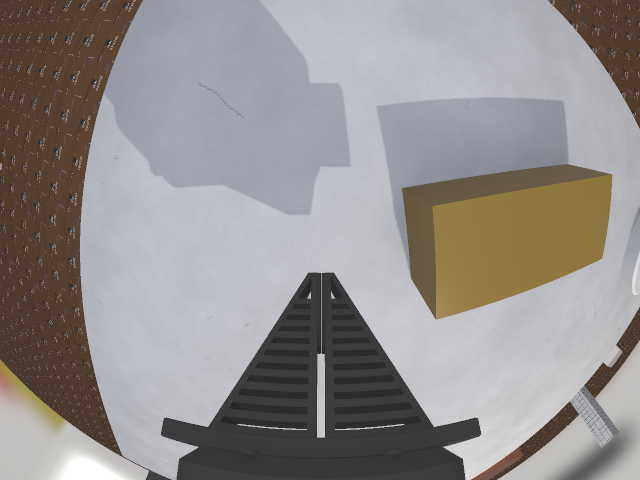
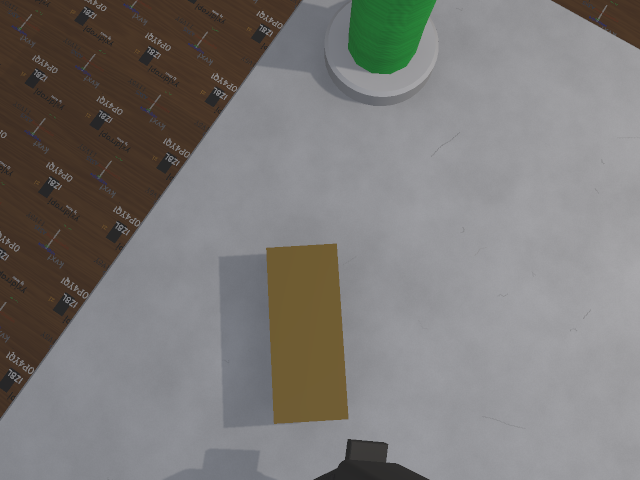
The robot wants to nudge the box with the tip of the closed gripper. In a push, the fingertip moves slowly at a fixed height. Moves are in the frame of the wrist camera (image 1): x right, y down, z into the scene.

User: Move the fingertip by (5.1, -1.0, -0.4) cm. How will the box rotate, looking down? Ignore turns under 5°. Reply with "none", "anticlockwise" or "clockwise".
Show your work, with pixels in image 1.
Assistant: The push goes from (321, 278) to (442, 252).
In image 1, it goes mostly right.
The center of mass is at (522, 226). Projected to the push's height, it's at (532, 231).
The push's line passes through the center of mass.
Pushing right, through the center of mass, slides it with almost no turn.
Answer: none
